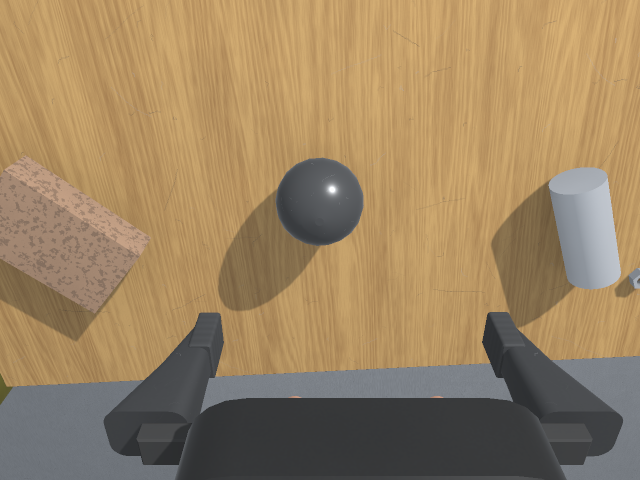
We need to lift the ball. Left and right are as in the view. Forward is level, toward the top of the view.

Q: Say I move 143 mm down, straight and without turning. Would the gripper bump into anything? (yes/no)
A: no

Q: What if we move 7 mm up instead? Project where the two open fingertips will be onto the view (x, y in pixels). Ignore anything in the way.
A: [219, 342] and [489, 342]

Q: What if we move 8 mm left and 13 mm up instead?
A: [190, 353] and [470, 353]

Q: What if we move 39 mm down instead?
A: [238, 267] and [457, 266]

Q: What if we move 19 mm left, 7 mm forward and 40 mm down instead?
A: [190, 250] and [412, 250]
